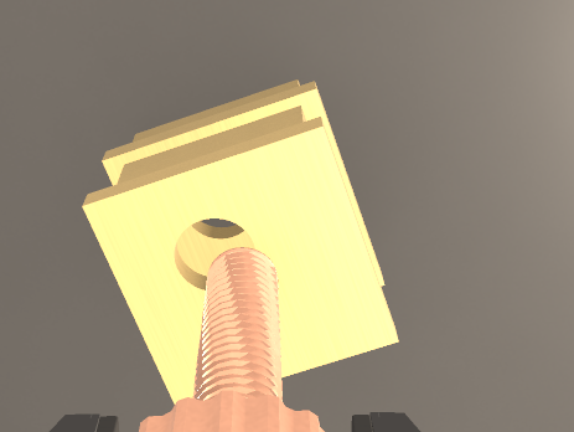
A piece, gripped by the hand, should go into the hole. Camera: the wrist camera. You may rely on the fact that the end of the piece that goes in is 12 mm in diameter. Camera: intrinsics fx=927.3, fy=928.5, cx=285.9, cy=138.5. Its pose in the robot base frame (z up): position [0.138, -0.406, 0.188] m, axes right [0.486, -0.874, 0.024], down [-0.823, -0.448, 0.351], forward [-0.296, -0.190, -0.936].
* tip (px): (242, 277)
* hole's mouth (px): (215, 255)
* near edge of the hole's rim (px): (217, 218)
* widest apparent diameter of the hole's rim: 82 px
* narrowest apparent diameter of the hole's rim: 72 px
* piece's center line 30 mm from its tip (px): (238, 386)
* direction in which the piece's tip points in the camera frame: [-0.02, -0.35, 0.94]
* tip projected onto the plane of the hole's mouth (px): (242, 273)
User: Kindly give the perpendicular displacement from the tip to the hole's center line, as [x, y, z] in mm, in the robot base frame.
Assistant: [0.8, 5.6, 0.0]
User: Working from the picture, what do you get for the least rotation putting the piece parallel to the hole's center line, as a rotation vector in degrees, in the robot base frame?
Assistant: [0, 0, 0]
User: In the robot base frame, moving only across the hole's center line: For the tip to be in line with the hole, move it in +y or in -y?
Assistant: +y
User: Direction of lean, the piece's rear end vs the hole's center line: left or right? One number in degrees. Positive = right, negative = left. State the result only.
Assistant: 0
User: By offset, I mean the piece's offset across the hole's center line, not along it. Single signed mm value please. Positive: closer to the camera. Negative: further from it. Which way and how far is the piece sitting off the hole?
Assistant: -3
